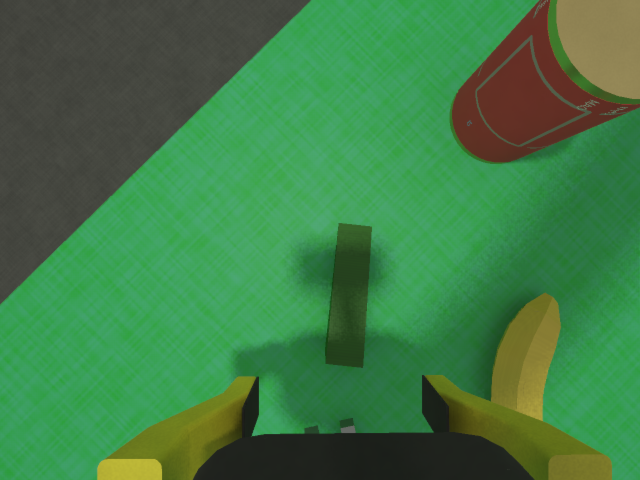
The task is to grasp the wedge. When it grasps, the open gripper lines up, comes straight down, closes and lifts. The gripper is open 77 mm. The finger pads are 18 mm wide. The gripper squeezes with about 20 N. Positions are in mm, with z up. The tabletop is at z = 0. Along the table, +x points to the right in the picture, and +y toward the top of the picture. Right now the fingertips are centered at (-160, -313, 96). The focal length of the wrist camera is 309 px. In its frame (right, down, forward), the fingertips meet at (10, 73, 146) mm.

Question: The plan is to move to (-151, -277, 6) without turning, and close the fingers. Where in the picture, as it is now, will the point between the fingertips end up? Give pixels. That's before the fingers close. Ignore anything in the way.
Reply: (344, 289)

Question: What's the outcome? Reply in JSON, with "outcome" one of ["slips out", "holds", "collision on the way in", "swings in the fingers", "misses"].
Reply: {"outcome": "holds"}

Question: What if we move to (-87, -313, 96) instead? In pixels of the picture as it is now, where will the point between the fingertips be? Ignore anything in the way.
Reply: (495, 394)

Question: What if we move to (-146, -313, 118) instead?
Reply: (381, 421)

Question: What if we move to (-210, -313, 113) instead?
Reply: (224, 414)
